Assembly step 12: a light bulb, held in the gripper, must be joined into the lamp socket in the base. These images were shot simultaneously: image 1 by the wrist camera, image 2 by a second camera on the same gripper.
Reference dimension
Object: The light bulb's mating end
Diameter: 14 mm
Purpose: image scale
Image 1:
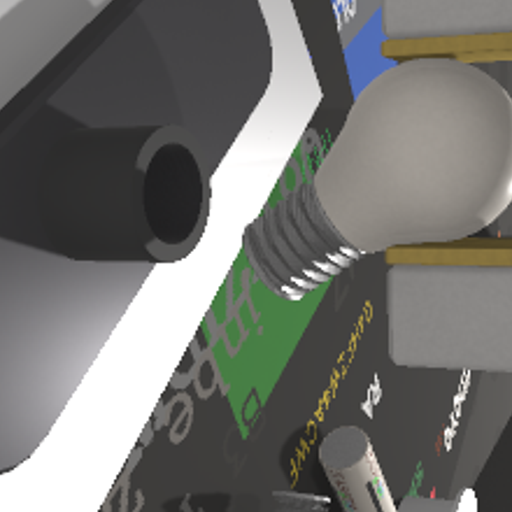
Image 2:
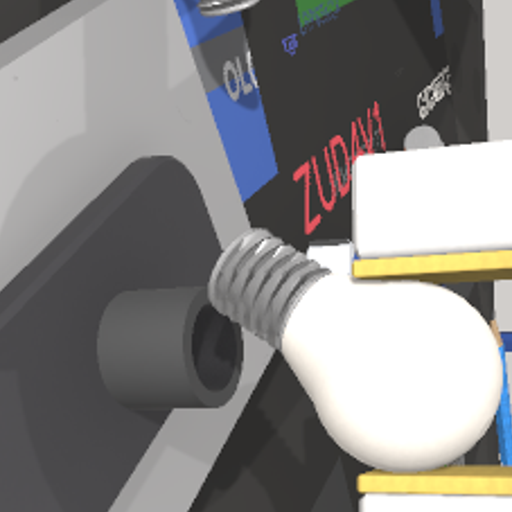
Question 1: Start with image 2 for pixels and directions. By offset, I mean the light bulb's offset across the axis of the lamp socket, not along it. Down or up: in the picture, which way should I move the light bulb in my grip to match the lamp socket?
down
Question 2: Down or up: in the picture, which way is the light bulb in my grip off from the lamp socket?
up
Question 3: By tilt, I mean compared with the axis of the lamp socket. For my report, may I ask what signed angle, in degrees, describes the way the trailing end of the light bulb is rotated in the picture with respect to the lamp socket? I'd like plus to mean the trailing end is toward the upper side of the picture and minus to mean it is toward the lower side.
-32°
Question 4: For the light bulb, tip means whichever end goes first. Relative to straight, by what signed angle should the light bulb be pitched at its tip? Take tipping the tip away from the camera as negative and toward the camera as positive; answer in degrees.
+5°
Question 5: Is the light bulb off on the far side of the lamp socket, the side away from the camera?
No
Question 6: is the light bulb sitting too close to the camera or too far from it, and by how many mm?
too close to the camera, 9.1 mm
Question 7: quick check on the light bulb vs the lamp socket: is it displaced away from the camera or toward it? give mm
toward the camera, 9.1 mm
